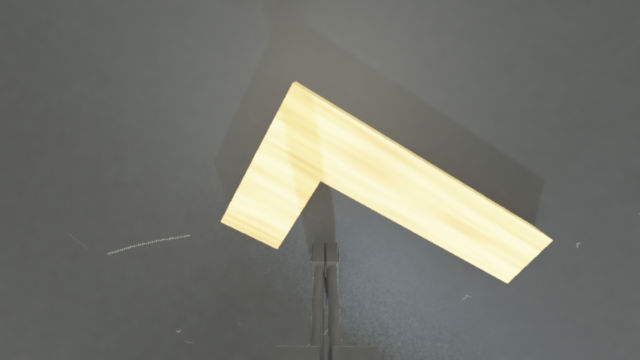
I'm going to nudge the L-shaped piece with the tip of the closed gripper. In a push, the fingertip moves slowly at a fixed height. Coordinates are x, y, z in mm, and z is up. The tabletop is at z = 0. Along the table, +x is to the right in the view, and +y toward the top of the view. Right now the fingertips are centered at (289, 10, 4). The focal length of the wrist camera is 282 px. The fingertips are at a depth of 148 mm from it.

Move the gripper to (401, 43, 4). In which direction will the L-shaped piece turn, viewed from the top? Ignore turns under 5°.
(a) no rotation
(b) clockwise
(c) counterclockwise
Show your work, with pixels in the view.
The push goes from (325, 263) to (562, 208).
In the view, it goes mostly right.
The center of mass is at (378, 192).
The push's line passes below the center of mass.
Pushing right, below the center of mass, turns it counterclockwise.
Answer: c
